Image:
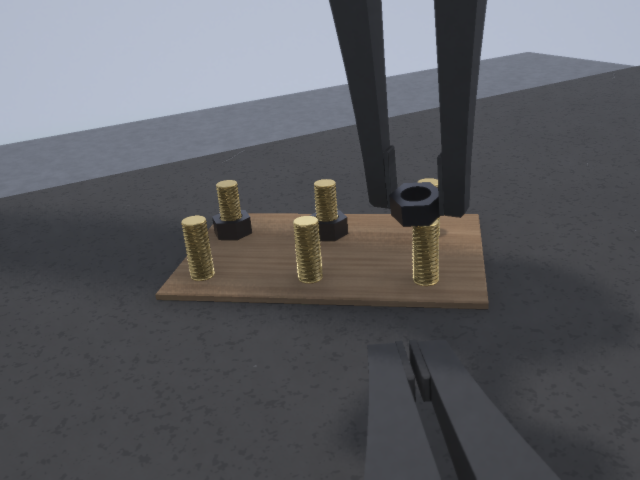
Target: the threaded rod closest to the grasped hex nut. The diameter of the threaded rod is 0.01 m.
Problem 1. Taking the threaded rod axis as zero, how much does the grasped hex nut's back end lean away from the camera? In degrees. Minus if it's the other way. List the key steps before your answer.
If it were straight, the grasped hex nut would be seen about 68° from end-on
It's seen about 59° from end-on
Its back end leans 68 - 59 = 9° nearer to the camera, so its leading end points further from the camera
Answer: -9
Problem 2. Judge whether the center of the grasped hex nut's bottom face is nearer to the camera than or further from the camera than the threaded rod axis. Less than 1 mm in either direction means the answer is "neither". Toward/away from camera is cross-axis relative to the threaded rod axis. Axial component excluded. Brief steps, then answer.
Leading end at (417, 214), threaded rod at (425, 220)
Gap along the axis ≈ 6.2 mm
Pushed straight on, it lands at (417, 230)
Its miss has a component of 9.8 px nearer to the camera
Scale that way ≈ 1.09 px/mm
Offset = 9.8 / 1.09 = 9.0 mm
Answer: nearer
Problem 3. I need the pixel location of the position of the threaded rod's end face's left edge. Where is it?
(412, 221)
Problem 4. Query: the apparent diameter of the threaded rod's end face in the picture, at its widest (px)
26 px
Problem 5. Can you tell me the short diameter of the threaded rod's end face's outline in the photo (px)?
10 px
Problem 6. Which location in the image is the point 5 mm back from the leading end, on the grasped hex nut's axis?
(416, 202)
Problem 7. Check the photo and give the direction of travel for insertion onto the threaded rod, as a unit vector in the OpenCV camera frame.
[0.07, 0.91, 0.41]
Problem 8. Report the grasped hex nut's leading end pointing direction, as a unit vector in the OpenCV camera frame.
[0.15, 0.83, 0.54]
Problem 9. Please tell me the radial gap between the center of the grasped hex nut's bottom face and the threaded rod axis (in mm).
9.4 mm
